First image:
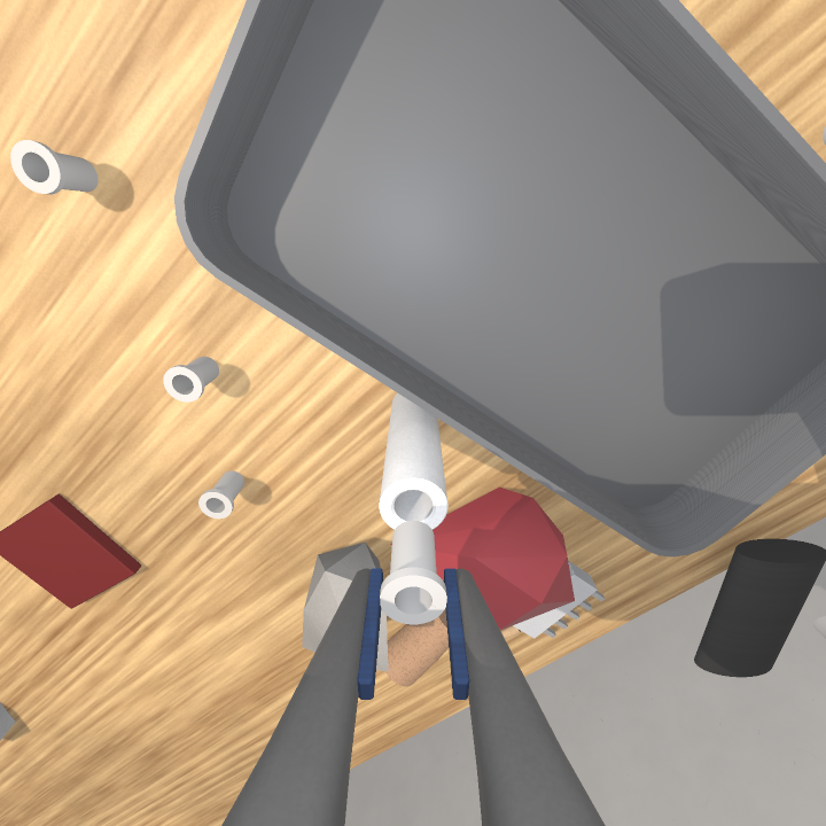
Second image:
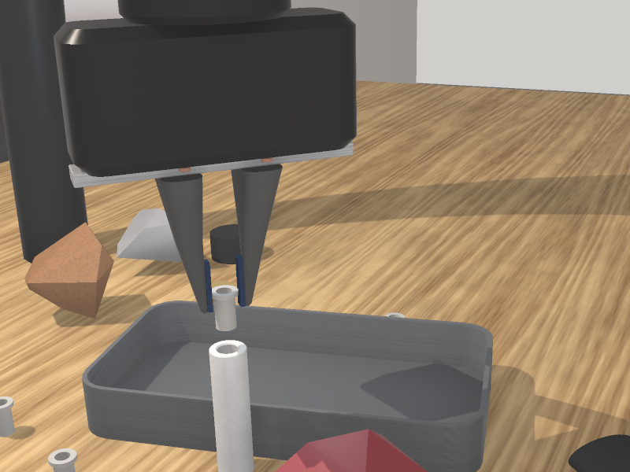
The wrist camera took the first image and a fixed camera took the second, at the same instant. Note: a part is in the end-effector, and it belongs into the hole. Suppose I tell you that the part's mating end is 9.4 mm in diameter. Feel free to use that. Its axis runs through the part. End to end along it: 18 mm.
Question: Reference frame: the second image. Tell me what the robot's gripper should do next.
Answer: It's lined up and straight, so push it straight in.
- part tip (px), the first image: (413, 537)
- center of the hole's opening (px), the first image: (413, 508)
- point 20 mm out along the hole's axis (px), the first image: (413, 567)
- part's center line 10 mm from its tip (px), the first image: (413, 570)
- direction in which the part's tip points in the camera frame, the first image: [0.00, -0.42, 0.91]
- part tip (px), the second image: (226, 326)
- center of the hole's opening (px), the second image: (227, 348)
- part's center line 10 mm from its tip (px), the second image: (224, 306)
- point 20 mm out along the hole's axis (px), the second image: (225, 308)
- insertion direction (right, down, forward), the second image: [0.03, 0.94, 0.34]
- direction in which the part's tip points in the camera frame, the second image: [0.03, 0.94, 0.33]
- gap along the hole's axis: 10.8 mm
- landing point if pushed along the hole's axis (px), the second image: (227, 348)
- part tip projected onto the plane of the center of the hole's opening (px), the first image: (413, 508)
